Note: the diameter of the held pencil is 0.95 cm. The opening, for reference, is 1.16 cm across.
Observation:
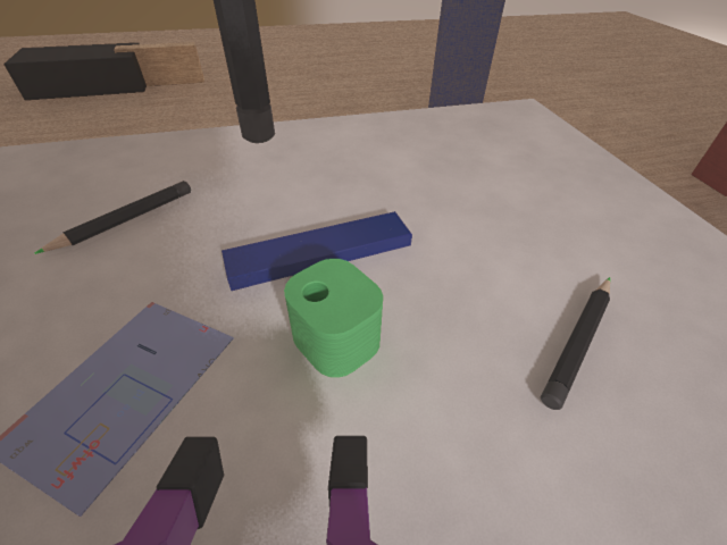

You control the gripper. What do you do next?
Shift the held pencil 11.7 mm to the right and 7.2 mm further from the camera. Then push it straight in.
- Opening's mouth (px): [315, 291]
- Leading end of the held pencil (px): [259, 137]
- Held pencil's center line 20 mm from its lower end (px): [245, 63]
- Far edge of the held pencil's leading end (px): [258, 131]
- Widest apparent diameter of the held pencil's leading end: 26 px
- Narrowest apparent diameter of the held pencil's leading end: 12 px
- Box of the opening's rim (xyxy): [302, 281, 328, 301]
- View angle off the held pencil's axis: 64.5°
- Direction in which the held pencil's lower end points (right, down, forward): [-0.02, 0.71, 0.70]
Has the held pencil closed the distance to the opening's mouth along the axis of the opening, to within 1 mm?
No
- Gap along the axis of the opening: 76.9 mm
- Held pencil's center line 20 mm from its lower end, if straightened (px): [245, 63]
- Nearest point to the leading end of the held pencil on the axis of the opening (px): [297, 123]
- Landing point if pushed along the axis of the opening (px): [290, 307]
